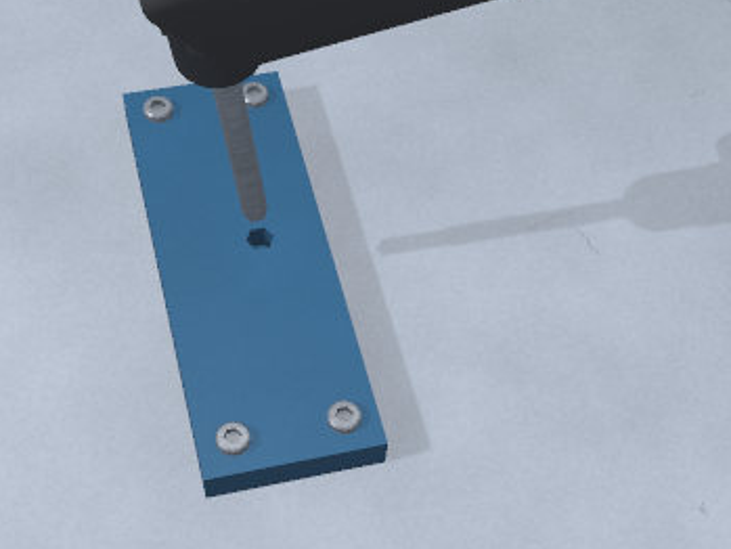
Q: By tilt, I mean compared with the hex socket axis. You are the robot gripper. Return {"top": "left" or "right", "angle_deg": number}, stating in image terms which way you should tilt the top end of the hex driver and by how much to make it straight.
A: {"top": "right", "angle_deg": 5}
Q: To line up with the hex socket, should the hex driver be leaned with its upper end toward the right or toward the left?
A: Its upper end should be leaned toward the right.
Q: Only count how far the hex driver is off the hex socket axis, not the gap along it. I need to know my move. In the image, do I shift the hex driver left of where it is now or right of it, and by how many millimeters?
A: Right of it, 0.6 mm
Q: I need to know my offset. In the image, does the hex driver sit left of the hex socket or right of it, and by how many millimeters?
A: Left of it, 0.6 mm
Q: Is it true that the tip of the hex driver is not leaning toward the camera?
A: Yes
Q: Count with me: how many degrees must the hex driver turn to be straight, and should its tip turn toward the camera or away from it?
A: 9 degrees, toward the camera.
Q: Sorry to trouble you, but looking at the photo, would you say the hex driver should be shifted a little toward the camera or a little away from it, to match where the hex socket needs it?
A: away
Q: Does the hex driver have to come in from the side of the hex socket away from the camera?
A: No
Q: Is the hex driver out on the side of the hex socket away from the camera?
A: No
